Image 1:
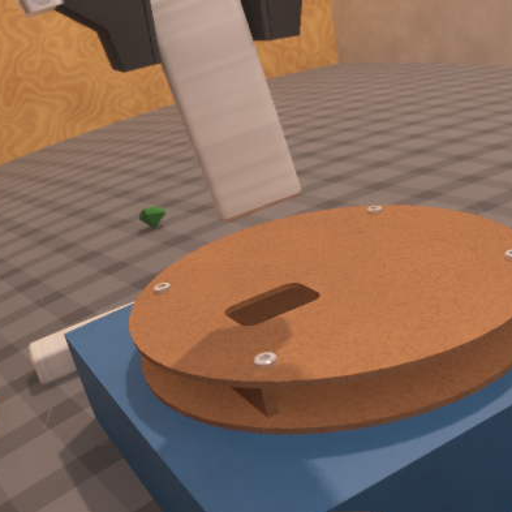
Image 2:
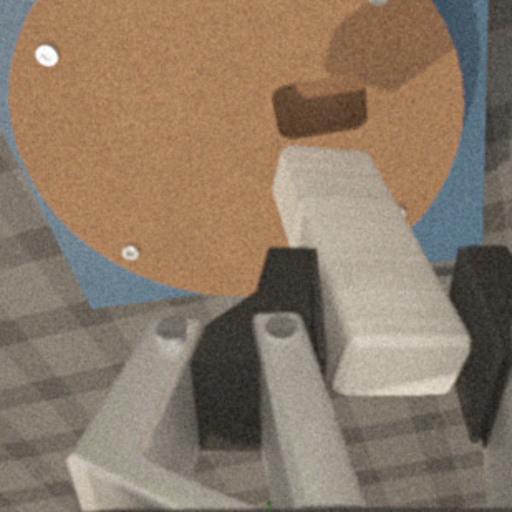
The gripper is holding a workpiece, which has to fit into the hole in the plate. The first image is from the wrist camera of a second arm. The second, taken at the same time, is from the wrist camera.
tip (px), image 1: (259, 202)
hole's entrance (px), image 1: (271, 303)
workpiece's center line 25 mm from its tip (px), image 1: (227, 112)
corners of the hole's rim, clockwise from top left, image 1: (219, 310), (294, 280), (325, 295), (247, 329)
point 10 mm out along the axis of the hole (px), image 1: (265, 269)
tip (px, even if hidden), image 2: (320, 171)
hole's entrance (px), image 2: (320, 108)
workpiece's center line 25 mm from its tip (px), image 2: (349, 240)
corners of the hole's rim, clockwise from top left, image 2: (269, 87), (363, 71), (369, 127), (280, 141)
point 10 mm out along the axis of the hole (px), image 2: (323, 128)
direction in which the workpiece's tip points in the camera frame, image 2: [-0.16, -0.58, 0.80]
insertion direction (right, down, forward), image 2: [0.00, -0.62, 0.79]
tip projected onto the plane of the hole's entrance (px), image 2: (312, 109)
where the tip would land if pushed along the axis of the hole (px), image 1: (278, 300)

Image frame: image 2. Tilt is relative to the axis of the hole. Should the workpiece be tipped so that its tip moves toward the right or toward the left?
Its tip should move toward the right.

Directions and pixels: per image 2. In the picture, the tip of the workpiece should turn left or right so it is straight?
right

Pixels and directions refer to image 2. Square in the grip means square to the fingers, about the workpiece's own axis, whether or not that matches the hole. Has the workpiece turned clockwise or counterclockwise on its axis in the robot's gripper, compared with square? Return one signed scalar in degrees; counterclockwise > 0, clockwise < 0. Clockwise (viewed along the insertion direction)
-11.5

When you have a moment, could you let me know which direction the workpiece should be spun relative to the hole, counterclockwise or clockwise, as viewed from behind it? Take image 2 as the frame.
Counterclockwise

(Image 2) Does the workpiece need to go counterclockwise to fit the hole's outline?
Yes

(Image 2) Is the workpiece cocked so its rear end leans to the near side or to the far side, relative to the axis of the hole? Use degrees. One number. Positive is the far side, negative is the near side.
-0.6

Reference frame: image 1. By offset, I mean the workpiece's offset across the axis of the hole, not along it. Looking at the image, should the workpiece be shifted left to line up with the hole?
Yes
